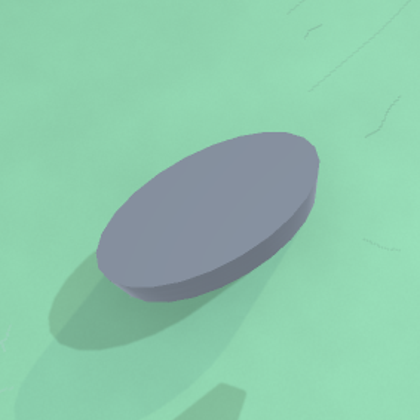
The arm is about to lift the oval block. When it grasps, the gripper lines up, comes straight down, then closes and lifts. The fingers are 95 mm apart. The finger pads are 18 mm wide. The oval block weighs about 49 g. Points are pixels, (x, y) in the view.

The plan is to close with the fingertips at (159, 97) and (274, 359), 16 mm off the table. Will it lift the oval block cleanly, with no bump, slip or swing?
Yes
